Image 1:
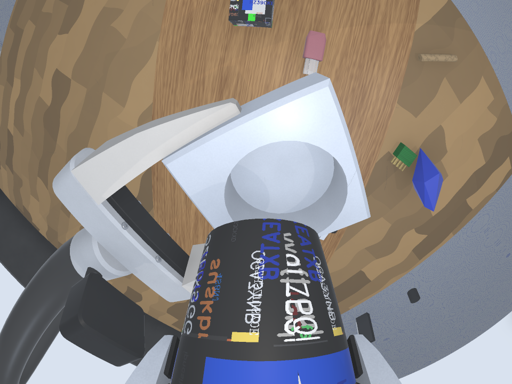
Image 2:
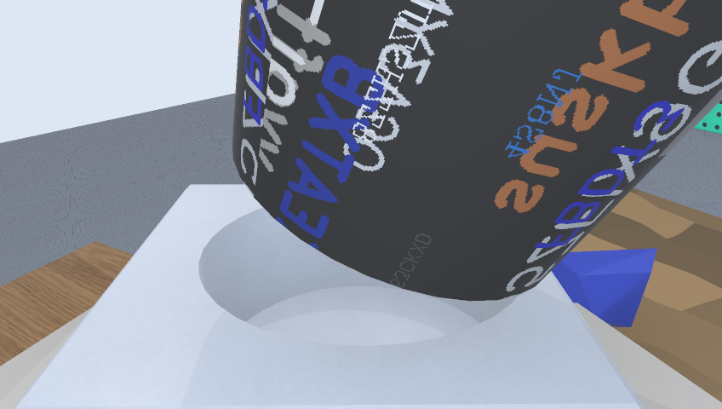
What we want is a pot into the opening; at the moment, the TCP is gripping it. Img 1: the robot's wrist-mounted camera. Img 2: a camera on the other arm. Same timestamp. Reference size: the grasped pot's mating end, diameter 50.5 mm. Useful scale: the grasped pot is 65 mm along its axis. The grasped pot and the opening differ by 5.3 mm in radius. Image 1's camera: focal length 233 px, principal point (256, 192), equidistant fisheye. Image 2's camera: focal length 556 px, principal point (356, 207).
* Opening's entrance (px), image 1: (287, 199)
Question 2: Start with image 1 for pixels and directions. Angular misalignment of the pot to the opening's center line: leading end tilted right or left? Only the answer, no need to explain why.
Right
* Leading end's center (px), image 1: (262, 244)
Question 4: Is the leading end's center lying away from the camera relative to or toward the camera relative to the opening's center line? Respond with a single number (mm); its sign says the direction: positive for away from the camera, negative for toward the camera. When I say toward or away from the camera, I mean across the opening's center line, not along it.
10.1
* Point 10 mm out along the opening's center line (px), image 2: (363, 199)
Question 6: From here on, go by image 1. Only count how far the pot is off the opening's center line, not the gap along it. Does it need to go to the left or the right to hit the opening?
right
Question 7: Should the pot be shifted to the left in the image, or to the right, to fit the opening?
It should be shifted to the right.
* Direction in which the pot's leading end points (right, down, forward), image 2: [-0.33, 0.80, 0.50]
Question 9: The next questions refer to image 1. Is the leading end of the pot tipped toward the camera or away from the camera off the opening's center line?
Toward
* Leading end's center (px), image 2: (396, 183)
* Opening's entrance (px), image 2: (362, 248)
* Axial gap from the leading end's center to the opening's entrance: 18.9 mm
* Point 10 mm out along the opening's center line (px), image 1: (289, 212)
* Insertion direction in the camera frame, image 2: [0.00, 0.92, 0.38]
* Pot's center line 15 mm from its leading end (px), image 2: (436, 94)
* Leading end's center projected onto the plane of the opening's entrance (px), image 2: (393, 290)
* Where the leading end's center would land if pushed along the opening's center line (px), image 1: (262, 217)
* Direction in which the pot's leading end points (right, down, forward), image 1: [0.01, -0.83, 0.56]
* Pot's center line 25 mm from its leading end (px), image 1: (263, 299)
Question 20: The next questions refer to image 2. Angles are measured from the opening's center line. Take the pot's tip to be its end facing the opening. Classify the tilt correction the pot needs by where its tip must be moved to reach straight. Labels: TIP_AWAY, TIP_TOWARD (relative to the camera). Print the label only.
TIP_TOWARD
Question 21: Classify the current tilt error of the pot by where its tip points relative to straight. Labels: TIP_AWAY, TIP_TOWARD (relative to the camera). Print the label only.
TIP_AWAY
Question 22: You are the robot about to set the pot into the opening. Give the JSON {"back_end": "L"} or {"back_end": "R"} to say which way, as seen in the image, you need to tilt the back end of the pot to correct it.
{"back_end": "L"}
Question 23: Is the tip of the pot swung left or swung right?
It's swung left.
